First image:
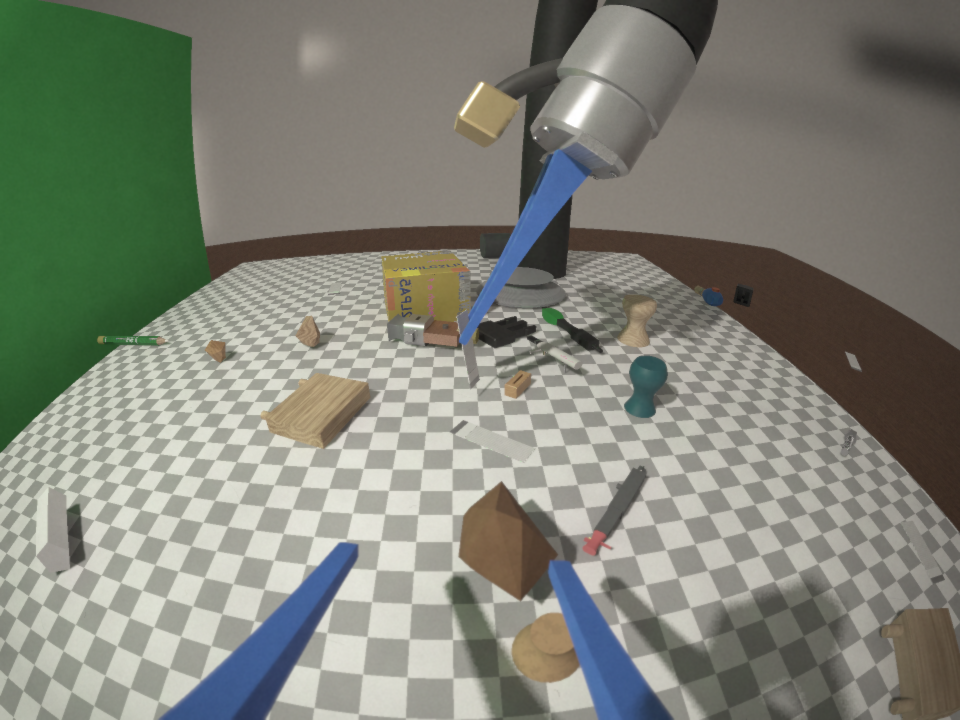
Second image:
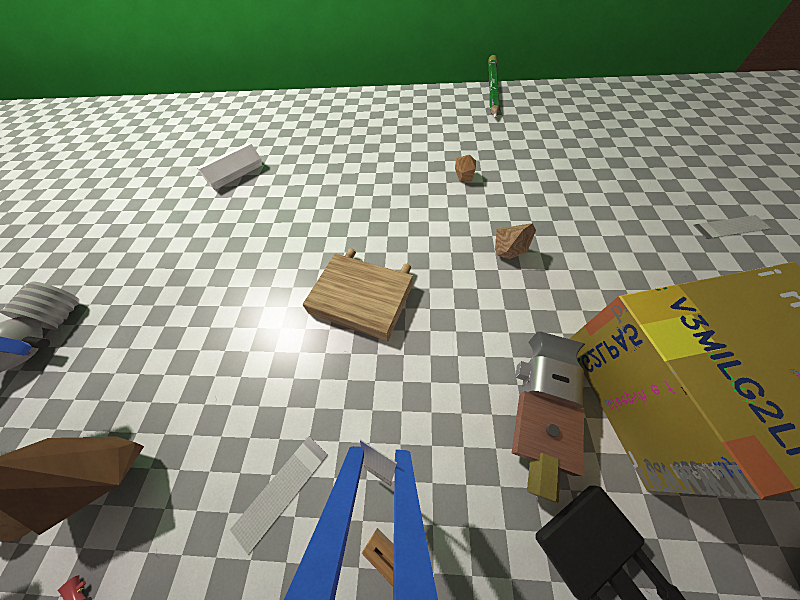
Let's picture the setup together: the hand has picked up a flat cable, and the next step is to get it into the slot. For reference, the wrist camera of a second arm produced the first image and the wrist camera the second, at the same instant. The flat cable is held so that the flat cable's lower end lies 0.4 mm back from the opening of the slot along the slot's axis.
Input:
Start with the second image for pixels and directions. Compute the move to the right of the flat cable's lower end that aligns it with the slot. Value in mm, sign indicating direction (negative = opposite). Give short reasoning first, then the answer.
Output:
Tip at (377, 476), slot at (389, 563)
Gap along the axis ≈ 0.4 mm
Pushed straight in, it lands at (377, 476)
Its miss has a component of 13.4 px to the left
Scale that way ≈ 2.39 px/mm
Offset = 13.4 / 2.39 = 5.6 mm
So: 5.6
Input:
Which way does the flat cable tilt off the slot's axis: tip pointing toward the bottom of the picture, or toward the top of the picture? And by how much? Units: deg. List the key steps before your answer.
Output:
Tip at (377, 476)
30 mm back along its center line: (377, 462)
If it were straight, that would be at (367, 478)
The difference has a component of 15.3 px toward the top of the picture
At about 3.27 px/mm, that's 15.3 / 3.27 = 4.7 mm
Its tail end leans asin(4.7 / 30) = 9° that way, so its tip points toward the bottom of the picture
So: Down, 9°
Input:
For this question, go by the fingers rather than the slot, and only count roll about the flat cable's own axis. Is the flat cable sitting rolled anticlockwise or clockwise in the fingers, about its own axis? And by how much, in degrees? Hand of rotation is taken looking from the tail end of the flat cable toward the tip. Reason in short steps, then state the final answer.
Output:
Across its tip, its midline runs from (364, 468) to (391, 485)
Square in the fingers, that would run from (362, 475) to (393, 477)
So it's rolled about 26° clockwise
So: Clockwise, 26°
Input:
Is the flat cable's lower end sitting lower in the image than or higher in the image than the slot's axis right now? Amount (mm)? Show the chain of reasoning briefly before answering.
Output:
Tip at (377, 476), slot at (389, 563)
Gap along the axis ≈ 0.4 mm
Pushed straight in, it lands at (377, 476)
Its miss has a component of 86.7 px toward the top of the picture
Scale that way ≈ 3.01 px/mm
Offset = 86.7 / 3.01 = 28.8 mm
So: Higher, 28.8 mm
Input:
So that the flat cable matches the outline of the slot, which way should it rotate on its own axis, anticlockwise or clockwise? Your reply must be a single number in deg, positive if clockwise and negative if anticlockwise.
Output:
8
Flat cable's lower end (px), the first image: (475, 384)
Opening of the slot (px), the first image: (518, 378)
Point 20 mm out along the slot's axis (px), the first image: (520, 351)
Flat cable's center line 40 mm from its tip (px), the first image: (464, 324)
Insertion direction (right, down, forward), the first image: [-0.01, 0.88, 0.47]
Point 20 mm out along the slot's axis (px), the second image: (384, 580)
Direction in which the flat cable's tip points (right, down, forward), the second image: [-0.06, 0.64, 0.76]
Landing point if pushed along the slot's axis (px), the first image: (475, 384)
